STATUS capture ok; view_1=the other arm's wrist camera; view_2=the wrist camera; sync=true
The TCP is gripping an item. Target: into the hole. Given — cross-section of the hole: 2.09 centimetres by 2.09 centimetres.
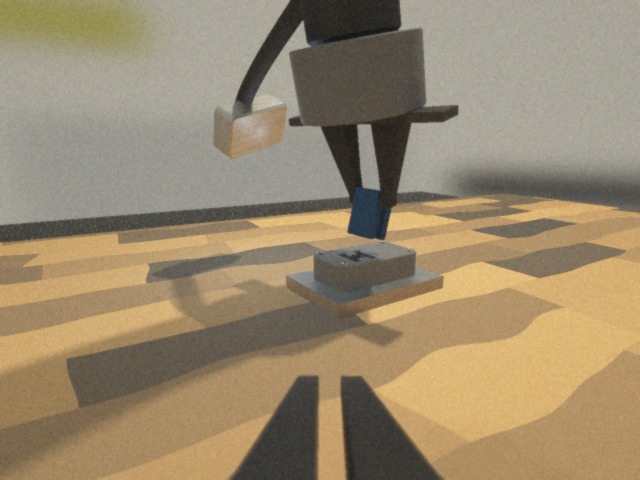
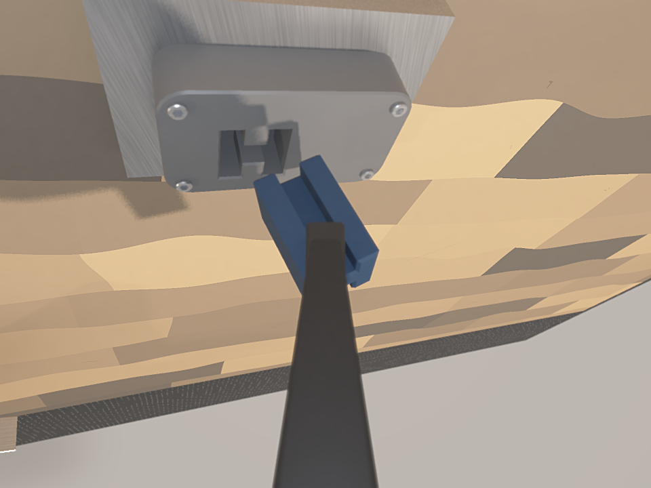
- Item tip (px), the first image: (365, 236)
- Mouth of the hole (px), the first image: (358, 255)
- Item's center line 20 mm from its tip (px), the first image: (371, 210)
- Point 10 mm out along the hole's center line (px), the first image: (358, 242)
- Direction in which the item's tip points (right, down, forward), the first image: [-0.19, 0.98, 0.10]
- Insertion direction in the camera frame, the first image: [0.00, 0.97, 0.24]
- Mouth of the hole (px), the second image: (254, 155)
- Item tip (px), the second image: (288, 186)
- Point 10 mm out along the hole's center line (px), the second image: (260, 181)
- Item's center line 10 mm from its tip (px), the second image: (302, 212)
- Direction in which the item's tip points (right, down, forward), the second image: [-0.46, -0.81, 0.37]
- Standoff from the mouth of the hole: 13.2 mm
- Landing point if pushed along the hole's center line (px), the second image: (279, 152)
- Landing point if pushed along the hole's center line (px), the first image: (365, 253)

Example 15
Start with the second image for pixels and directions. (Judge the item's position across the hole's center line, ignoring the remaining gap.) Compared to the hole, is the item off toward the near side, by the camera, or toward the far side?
Toward the far side, 1.0 mm.

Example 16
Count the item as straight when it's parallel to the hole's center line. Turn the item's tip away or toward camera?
away

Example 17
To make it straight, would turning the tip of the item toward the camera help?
No

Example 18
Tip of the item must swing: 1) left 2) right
2

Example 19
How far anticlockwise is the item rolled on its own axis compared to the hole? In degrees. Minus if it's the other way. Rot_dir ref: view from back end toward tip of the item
13

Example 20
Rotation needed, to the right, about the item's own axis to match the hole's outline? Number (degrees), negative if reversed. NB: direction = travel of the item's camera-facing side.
13

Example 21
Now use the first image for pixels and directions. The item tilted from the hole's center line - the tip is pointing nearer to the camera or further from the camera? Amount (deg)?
9° nearer

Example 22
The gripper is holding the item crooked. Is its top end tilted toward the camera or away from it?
away
